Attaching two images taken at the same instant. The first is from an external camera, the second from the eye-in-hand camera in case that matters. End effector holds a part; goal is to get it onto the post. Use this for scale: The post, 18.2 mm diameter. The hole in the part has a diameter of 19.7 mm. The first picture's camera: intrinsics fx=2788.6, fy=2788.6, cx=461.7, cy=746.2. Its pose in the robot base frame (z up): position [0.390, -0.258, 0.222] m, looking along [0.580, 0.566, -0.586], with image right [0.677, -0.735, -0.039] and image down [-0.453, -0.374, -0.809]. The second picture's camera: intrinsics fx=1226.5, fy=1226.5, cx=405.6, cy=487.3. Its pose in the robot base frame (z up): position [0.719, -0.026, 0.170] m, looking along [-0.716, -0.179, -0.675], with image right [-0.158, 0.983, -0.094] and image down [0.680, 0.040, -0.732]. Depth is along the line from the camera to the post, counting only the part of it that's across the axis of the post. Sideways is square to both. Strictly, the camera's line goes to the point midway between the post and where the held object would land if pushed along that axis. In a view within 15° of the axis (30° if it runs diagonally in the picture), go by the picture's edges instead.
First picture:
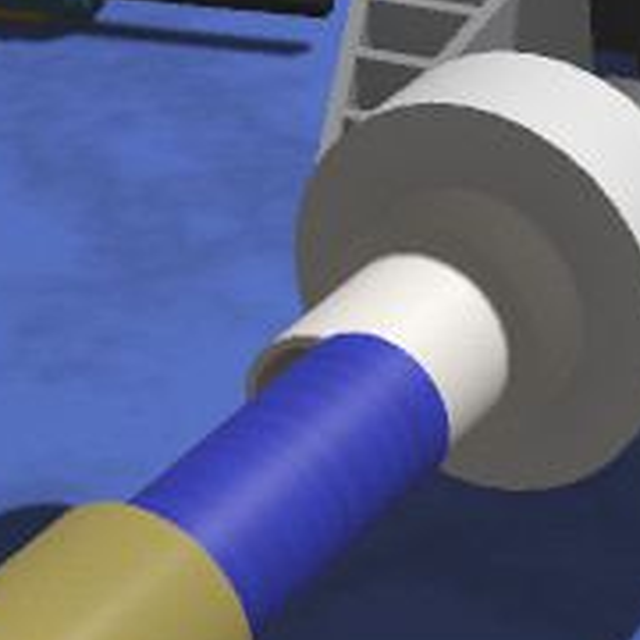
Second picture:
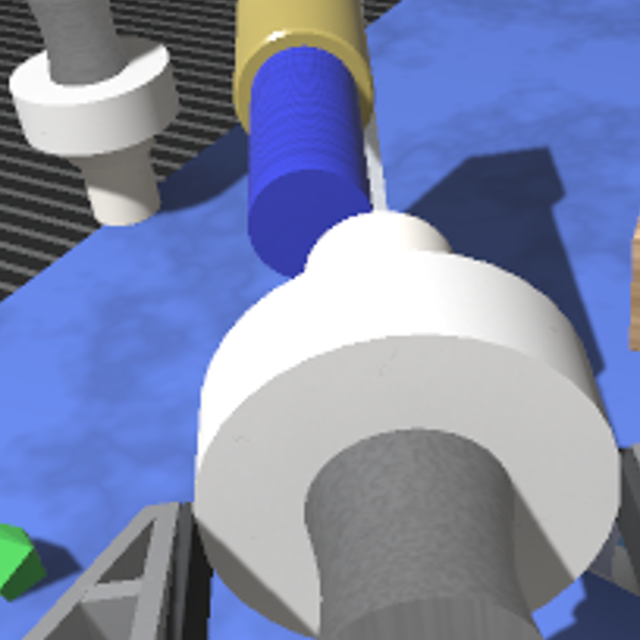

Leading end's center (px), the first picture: (329, 428)
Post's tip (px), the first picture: (373, 411)
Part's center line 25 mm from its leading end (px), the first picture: (441, 331)
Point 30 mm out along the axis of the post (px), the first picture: (507, 292)
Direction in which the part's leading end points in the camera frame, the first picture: [-0.48, 0.53, -0.70]
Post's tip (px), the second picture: (311, 227)
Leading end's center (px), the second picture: (381, 279)
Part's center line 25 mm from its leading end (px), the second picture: (394, 384)
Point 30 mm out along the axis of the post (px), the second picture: (318, 349)
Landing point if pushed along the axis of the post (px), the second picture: (378, 260)
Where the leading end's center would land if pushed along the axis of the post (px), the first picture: (305, 450)
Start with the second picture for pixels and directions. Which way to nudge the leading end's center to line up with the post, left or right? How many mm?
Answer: 9.3 mm left
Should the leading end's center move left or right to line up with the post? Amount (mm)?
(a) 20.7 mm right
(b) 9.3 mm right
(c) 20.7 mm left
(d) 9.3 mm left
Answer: d
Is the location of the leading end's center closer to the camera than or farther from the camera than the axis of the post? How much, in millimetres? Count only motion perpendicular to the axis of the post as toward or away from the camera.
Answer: 6.4 mm farther
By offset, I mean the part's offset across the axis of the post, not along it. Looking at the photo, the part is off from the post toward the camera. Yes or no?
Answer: No
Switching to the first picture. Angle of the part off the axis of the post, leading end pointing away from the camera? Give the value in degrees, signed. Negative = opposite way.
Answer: 0
